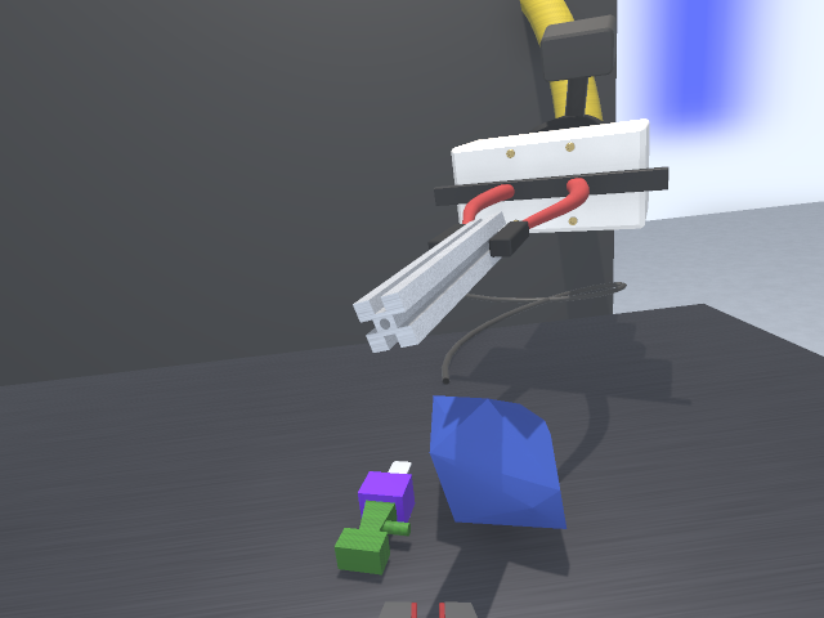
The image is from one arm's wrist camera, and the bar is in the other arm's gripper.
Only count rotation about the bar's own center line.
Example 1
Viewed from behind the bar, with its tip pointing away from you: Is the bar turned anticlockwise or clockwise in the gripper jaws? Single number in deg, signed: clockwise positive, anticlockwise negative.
14.1
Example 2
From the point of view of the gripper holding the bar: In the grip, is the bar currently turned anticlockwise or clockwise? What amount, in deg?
Clockwise, 14.1°
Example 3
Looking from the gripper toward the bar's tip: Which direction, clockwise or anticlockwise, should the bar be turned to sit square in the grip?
Anticlockwise
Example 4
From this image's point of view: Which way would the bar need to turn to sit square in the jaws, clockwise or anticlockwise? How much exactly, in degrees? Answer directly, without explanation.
Clockwise, 14.1°
